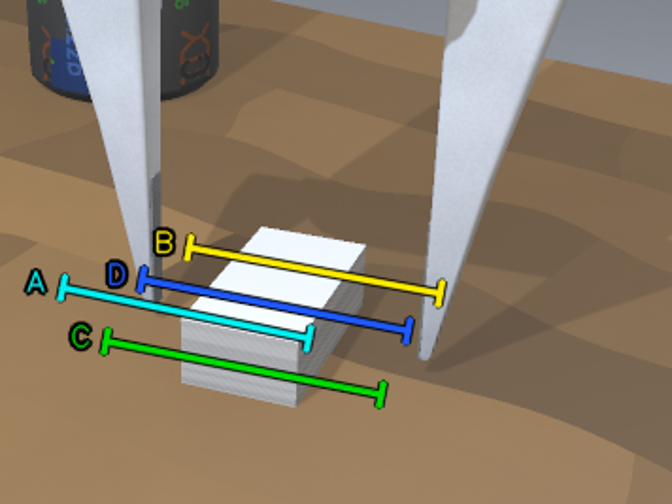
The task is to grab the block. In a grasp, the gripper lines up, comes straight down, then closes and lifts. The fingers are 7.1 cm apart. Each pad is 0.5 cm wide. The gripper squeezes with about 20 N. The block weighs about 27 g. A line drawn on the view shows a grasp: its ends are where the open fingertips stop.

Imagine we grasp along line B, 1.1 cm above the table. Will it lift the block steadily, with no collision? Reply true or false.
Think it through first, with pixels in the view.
Open fingertips: [189, 247] and [440, 293]
Way in: clear.
The fingers overlap it by 0.7 cm from their tips.
Width at the pads: 2.9 cm
Once gripped, the pads press on it head-on.
Weight: about 27 g
Center of mass: [277, 311], 2.2 cm horizontally from the middle of where it's gripped
The pads can hold that.
Answer: true
